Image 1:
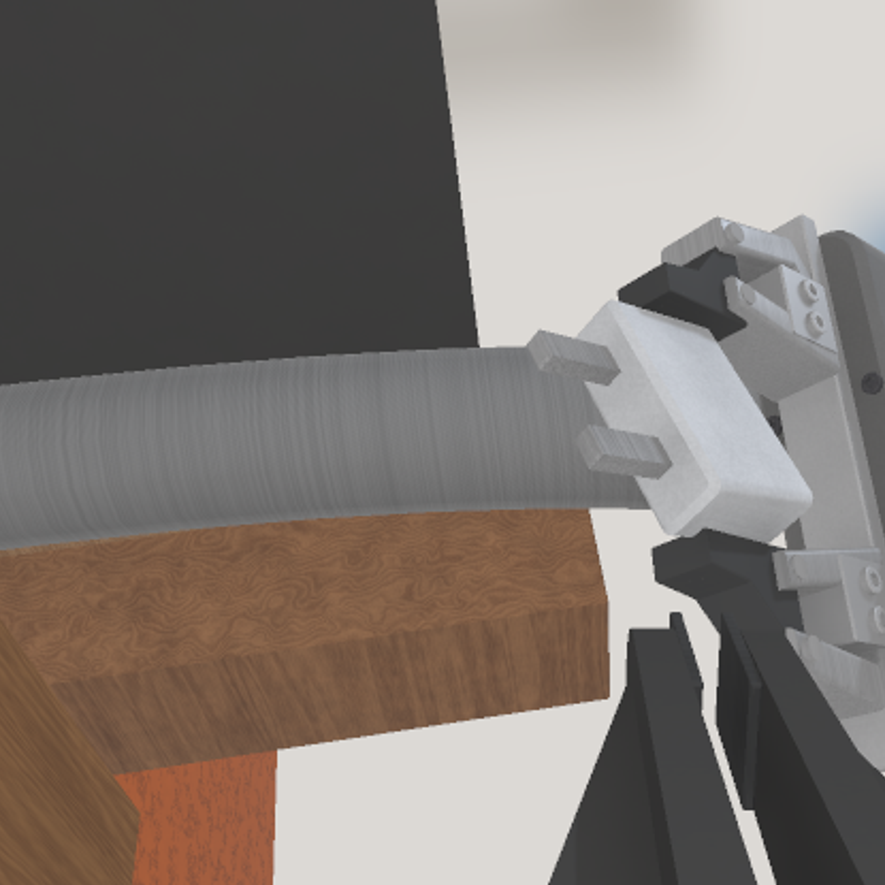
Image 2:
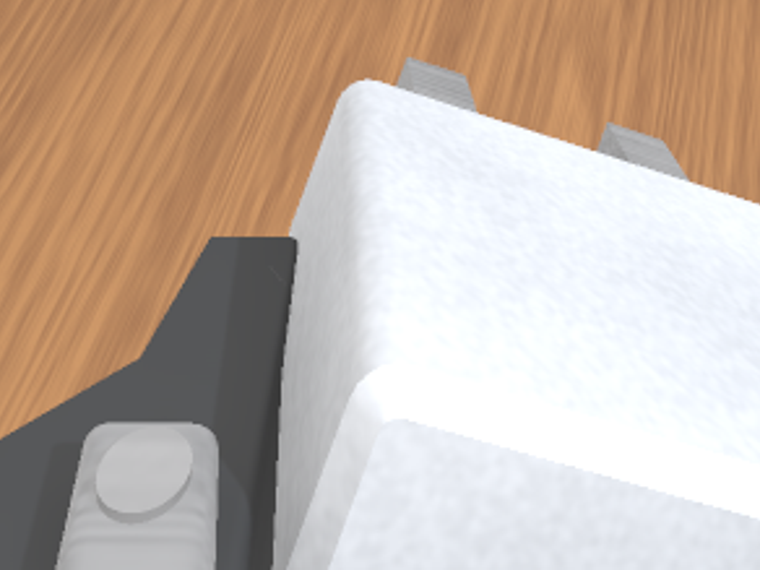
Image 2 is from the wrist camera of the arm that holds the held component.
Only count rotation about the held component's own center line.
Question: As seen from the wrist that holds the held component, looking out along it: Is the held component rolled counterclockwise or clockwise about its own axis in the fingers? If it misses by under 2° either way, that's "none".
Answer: Clockwise
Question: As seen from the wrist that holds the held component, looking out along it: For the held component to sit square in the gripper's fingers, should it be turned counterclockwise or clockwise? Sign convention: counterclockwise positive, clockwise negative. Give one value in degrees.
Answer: 19
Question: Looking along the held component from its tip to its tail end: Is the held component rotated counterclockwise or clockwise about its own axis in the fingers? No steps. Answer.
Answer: Counterclockwise
